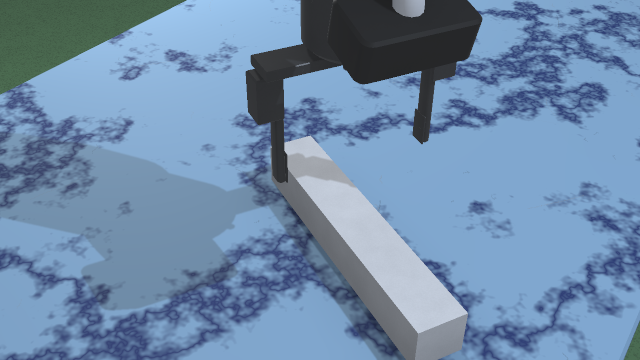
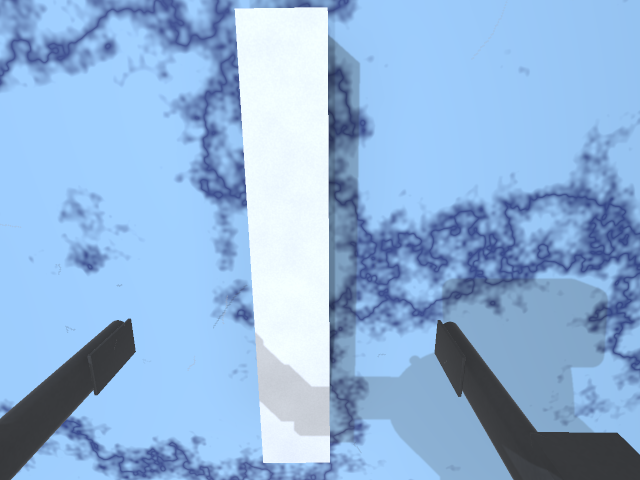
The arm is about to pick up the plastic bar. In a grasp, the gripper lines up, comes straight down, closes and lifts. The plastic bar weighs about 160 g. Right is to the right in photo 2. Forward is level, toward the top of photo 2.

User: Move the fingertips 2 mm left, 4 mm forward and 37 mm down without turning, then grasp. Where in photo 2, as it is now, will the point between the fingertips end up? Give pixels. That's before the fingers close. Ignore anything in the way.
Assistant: (288, 278)

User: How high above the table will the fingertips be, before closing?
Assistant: 37 mm

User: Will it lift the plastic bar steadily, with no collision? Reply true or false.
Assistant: false

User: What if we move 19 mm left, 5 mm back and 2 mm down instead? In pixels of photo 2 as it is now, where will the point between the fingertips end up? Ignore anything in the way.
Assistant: (221, 347)

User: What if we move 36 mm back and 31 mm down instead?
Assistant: (294, 377)
